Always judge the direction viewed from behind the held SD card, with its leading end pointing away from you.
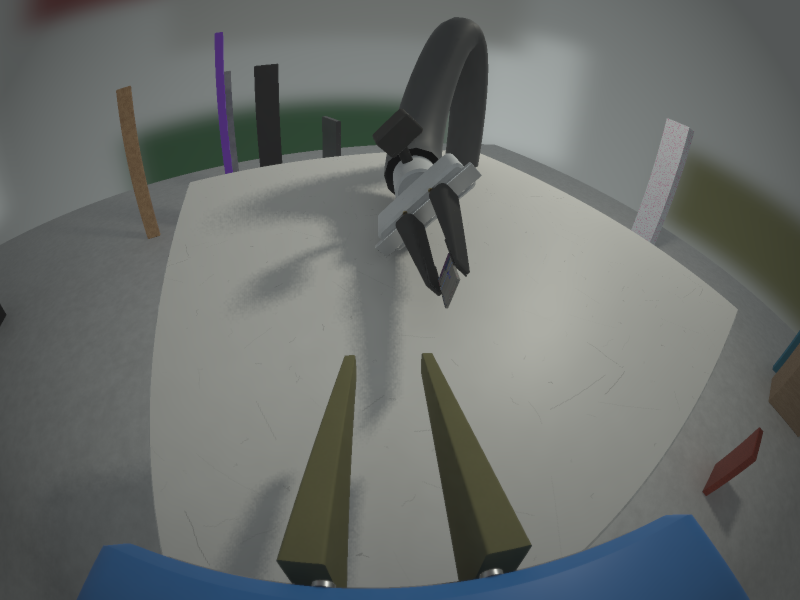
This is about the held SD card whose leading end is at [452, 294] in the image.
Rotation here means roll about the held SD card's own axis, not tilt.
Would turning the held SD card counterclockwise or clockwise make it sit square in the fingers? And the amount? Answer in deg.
Counterclockwise, 32°
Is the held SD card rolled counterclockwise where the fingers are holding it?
No
